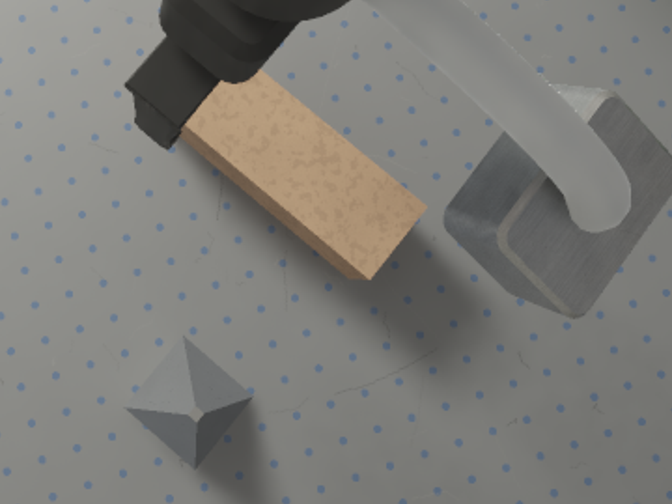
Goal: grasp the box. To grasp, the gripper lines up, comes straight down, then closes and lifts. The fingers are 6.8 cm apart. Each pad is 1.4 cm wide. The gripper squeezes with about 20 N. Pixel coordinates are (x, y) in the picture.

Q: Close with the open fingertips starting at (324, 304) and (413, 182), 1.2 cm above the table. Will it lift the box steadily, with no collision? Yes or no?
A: Yes
